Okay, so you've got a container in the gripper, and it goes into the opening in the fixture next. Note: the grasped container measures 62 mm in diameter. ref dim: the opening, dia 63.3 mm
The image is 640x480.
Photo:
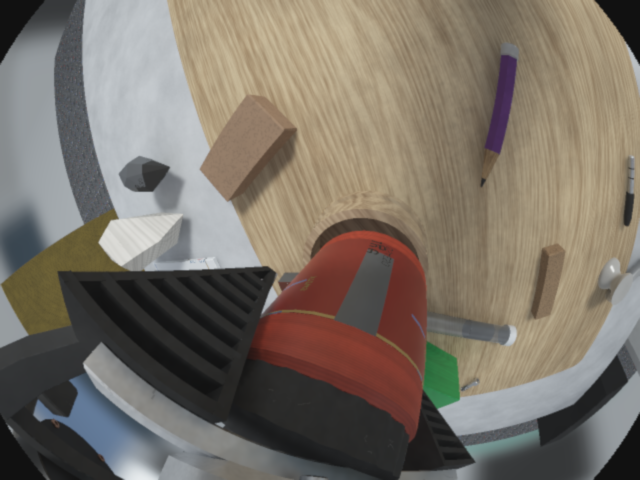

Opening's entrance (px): (363, 270)
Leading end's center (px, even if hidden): (367, 284)
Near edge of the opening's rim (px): (373, 219)
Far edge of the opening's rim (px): (354, 308)
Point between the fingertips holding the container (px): (342, 327)
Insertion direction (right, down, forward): [0.30, -0.46, 0.84]
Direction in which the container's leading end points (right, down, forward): [0.37, -0.38, 0.85]
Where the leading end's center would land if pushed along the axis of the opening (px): (369, 273)
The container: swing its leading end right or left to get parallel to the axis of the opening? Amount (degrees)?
5° left
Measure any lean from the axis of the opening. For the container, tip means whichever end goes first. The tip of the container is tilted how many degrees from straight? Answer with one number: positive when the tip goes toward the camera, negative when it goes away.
-4°
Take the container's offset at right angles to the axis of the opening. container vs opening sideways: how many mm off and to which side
3.8 mm, right
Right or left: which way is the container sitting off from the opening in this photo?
right
